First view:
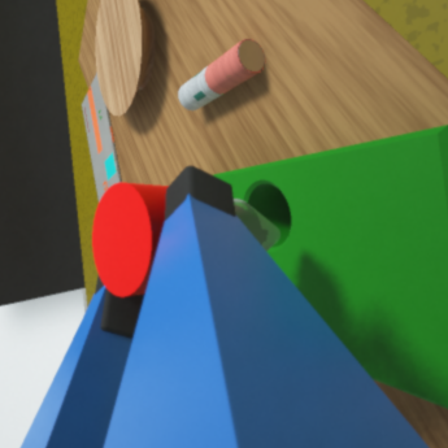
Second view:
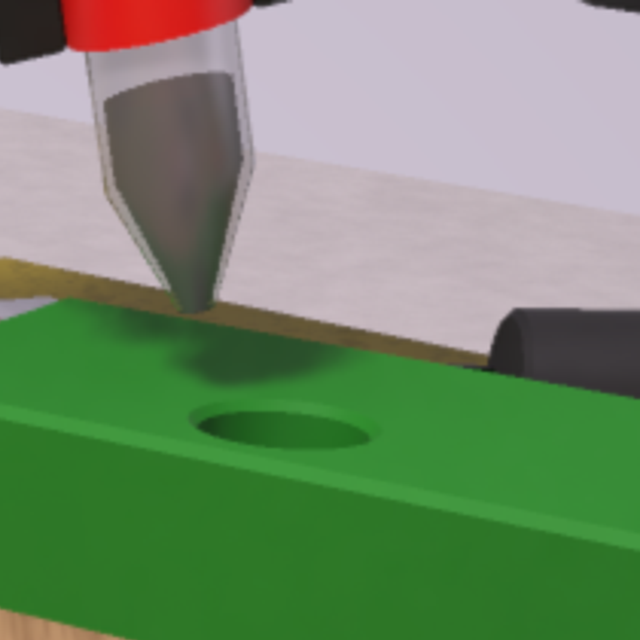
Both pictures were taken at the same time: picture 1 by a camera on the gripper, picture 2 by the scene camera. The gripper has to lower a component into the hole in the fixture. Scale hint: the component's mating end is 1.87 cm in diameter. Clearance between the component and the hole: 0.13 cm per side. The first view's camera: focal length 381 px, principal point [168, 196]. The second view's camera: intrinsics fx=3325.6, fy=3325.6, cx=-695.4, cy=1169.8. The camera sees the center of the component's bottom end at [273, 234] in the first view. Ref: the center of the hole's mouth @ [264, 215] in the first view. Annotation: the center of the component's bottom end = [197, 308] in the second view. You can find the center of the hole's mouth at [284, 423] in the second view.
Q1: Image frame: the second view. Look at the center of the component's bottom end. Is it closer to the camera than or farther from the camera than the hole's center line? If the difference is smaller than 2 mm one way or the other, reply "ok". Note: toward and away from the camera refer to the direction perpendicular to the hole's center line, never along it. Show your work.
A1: The second view: tip at [197, 308], hole at [284, 423]
The first view: tip at [273, 234], hole at [264, 215]
Let g be the gap along the axis, d the offset away from the second view's camera, and s the offset to the right in the second view
s ≈ -12.6 mm
In the second view it looks 13.5 mm out along the axis: 0.97 g + 0.25 d = 13.5
In the first view it looks 5.4 mm across the axis (down is positive): 0.94 d + 0.35 s = 5.4
Solving: g = 11.2 mm, d = 10.4 mm
=> farther
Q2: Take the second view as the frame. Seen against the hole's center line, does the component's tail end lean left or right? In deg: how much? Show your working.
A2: Tip at [197, 308]
30 mm back along its center line: [165, 72]
If it were straight, that would be at [227, 66]
The difference has a component of 61.2 px left
At about 8.25 px/mm, that's 61.2 / 8.25 = 7.4 mm
Its tail end leans asin(7.4 / 30) = 14° that way, so its tip points right
=> left, 14 degrees
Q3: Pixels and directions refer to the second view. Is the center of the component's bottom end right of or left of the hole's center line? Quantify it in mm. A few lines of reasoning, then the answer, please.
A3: Tip at [197, 308], hole at [284, 423]
Gap along the axis ≈ 11.3 mm
Pushed straight in, it lands at [186, 395]
Its miss has a component of 101.3 px left
Scale that way ≈ 8.04 px/mm
Offset = 101.3 / 8.04 = 12.6 mm
=> left, 12.6 mm
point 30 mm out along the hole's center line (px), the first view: [186, 229]
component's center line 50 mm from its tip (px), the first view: [118, 238]
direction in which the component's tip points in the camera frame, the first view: [0.78, 0.04, 0.62]
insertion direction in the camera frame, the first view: [0.89, -0.11, 0.45]
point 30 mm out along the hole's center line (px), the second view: [318, 181]
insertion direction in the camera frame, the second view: [0.00, 0.88, 0.47]
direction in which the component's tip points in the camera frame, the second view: [0.24, 0.87, 0.42]
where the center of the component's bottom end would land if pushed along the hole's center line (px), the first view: [302, 228]
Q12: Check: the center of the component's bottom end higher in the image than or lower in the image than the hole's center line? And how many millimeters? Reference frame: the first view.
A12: lower, 5.9 mm
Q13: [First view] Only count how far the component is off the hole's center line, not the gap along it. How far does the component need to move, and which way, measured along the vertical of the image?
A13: 5.9 mm toward the top
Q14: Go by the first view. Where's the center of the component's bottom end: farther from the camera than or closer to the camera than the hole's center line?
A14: closer
